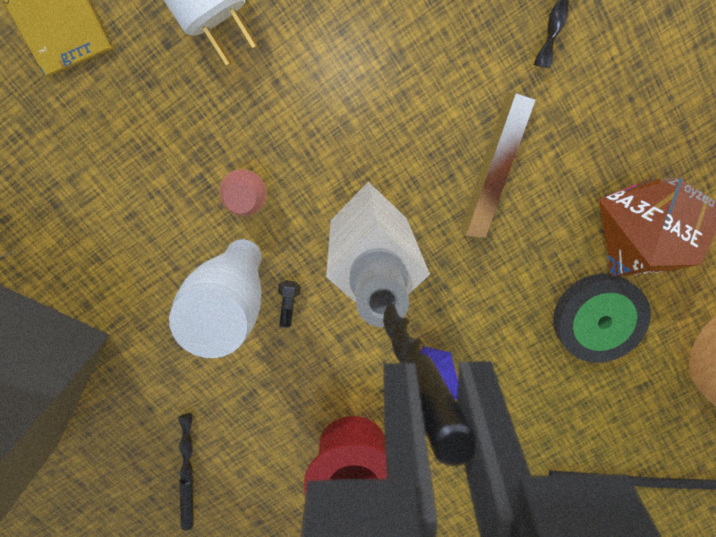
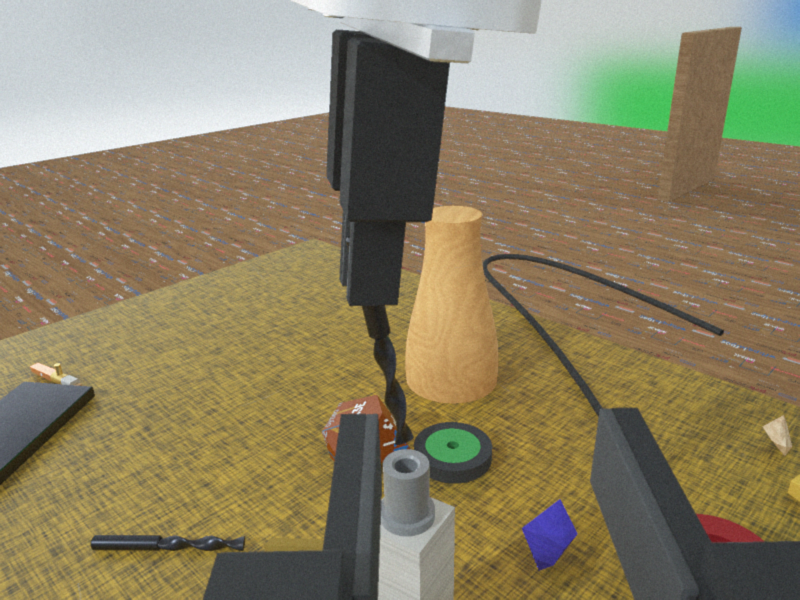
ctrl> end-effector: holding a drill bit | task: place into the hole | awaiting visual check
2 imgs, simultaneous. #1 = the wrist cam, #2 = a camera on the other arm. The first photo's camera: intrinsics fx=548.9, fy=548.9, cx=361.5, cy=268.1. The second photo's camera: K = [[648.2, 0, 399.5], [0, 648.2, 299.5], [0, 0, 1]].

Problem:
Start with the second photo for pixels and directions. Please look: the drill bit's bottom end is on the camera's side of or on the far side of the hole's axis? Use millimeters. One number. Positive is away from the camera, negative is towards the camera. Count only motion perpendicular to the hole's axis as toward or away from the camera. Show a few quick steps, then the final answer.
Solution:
The second photo: leading end at (404, 440), hole at (406, 463)
The first photo: leading end at (392, 315), hole at (382, 303)
Let g be the gap along the axis, d the offset away from the second photo's camera, and s the offset to the right in the second photo
s ≈ -0.4 mm
In the second photo it looks 7.9 mm out along the axis: 0.78 g + 0.63 d = 7.9
In the first photo it looks 2.2 mm across the axis (right is positive): 0.94 d - 0.35 s = 2.2
Solving: g = 8.4 mm, d = 2.2 mm
=> 2.2
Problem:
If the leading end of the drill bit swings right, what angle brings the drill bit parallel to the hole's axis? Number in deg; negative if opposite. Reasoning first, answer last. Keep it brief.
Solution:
Leading end at (404, 440)
50 mm back along its center line: (374, 311)
If it were straight, that would be at (400, 310)
The difference has a component of 26.1 px left
At about 3.19 px/mm, that's 26.1 / 3.19 = 8.2 mm
Its back end leans asin(8.2 / 50) = 9° that way, so its leading end points right
=> -9
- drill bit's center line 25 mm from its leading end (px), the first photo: (405, 342)
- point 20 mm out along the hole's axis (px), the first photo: (387, 333)
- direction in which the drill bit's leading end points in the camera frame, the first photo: [-0.08, -0.19, 0.98]
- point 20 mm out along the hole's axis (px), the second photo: (404, 416)
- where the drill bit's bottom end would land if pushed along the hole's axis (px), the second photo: (404, 459)
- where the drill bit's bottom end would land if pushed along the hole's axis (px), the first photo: (390, 303)
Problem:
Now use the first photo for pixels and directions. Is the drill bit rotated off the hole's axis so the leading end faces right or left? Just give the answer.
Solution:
left
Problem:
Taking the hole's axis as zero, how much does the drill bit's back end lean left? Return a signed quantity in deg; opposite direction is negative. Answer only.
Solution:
-4
